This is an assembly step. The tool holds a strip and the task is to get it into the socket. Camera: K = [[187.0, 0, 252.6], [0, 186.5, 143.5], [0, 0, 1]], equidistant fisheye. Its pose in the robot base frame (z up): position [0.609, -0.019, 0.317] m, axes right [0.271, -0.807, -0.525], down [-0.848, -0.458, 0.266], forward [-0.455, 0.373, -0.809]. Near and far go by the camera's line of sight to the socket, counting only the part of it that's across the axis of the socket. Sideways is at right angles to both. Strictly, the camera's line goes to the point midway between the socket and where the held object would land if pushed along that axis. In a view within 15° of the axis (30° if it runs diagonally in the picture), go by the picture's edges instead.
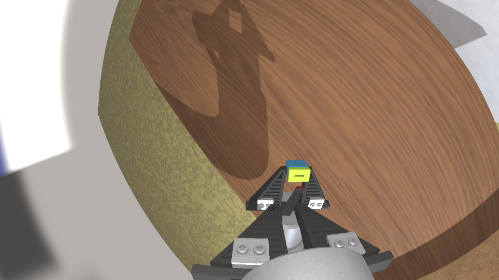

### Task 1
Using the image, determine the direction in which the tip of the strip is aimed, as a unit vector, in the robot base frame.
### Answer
[0.00, 0.04, -1.00]

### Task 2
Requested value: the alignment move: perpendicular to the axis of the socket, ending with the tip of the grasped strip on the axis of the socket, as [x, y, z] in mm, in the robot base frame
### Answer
[0.7, -2.0, -1.2]

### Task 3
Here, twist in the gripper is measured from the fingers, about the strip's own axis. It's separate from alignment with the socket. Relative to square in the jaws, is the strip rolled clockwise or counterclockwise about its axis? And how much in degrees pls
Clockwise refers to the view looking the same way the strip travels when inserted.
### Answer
Can't tell exactly from this view: somewhere between 11.0 deg counterclockwise and 43.0 deg counterclockwise. I'd look again from closer, or from another side.

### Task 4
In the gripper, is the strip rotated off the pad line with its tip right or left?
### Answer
Right

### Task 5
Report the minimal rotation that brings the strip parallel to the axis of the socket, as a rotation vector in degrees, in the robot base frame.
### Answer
[26, 10, 0]

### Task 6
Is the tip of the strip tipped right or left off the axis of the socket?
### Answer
Right

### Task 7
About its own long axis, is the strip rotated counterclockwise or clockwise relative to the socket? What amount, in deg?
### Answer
Can't tell exactly from this view: somewhere between 2.0 deg clockwise and 30.0 deg counterclockwise. A closer look or another angle would help.
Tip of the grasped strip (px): x=301, y=186
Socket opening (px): x=299, y=175
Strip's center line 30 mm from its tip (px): x=289, y=207
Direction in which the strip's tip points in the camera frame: [0.49, -0.28, 0.82]
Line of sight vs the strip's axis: 33.3 deg
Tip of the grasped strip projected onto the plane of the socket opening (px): x=296, y=175
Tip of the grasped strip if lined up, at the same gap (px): x=304, y=186
